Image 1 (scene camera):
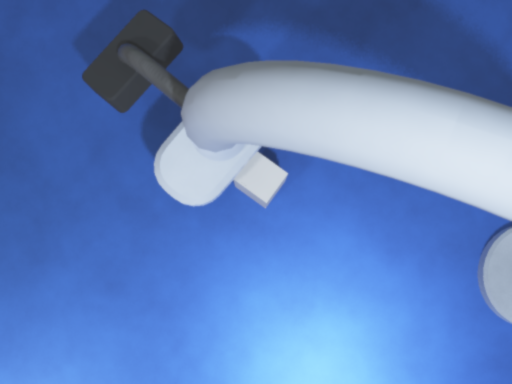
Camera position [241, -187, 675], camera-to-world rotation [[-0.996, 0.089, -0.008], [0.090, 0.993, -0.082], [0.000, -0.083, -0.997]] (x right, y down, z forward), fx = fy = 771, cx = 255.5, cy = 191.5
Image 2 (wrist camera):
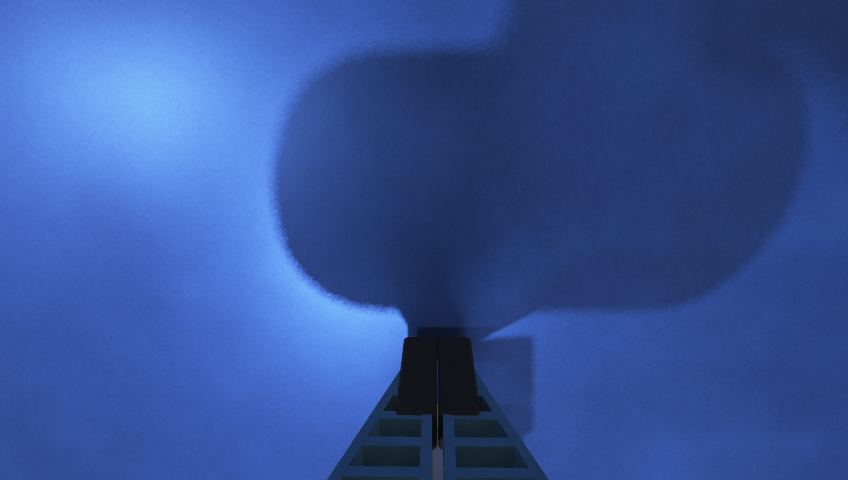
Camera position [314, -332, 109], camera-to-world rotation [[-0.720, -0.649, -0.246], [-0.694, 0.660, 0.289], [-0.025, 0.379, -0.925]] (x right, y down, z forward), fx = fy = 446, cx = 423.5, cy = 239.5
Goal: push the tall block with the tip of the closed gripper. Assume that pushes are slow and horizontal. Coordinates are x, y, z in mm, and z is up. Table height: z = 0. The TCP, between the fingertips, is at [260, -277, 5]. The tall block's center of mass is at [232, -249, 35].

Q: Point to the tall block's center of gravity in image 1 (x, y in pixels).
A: [260, 180]
